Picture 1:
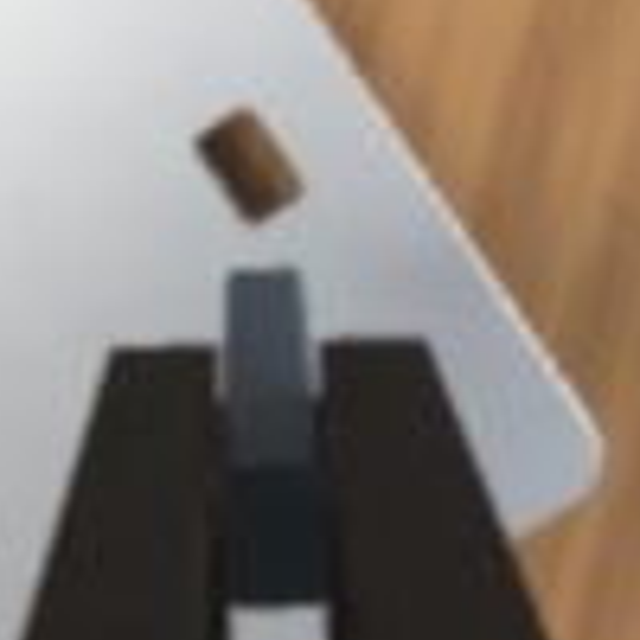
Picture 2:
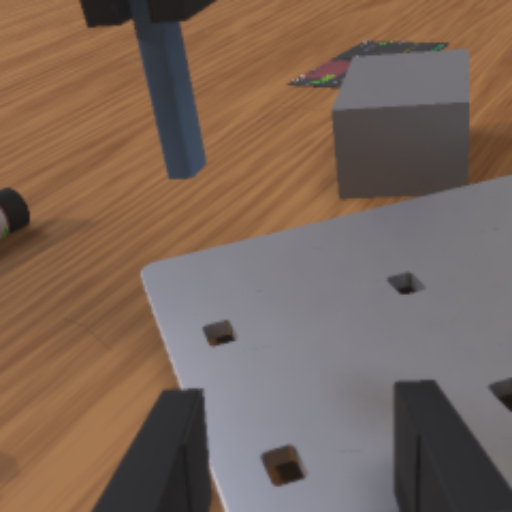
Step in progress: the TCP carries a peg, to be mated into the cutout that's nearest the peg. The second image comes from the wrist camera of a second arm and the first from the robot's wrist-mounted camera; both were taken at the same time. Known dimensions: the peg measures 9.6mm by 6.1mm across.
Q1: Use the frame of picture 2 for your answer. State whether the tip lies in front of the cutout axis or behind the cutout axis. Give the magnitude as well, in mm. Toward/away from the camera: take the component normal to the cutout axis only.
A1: 3.1 mm behind
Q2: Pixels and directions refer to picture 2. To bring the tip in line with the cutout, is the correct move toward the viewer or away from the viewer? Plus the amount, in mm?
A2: 3.1 mm toward
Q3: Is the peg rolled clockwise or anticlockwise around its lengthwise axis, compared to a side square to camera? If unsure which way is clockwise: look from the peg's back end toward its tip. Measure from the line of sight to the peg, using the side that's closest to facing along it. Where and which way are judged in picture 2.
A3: clockwise
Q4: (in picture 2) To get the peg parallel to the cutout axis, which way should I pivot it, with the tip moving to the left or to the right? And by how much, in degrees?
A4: 0°
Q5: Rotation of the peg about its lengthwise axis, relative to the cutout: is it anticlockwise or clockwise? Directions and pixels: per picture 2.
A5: clockwise
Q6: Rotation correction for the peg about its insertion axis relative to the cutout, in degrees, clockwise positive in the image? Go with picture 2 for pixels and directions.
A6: -32
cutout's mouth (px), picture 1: (248, 167)
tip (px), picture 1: (265, 325)
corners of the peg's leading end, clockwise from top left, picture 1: (225, 269), (302, 266), (306, 381), (229, 383)
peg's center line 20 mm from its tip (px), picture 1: (269, 414)
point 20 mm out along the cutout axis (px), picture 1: (250, 222)
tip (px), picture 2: (187, 170)
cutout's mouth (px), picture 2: (219, 333)
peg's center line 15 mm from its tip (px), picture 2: (173, 99)
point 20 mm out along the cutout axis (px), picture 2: (204, 260)
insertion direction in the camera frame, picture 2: [0.11, 0.79, 0.61]
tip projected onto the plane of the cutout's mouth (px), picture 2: (220, 326)
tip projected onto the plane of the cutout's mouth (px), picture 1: (260, 196)
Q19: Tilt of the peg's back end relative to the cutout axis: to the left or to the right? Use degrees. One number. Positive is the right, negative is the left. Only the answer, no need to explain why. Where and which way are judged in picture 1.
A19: 0
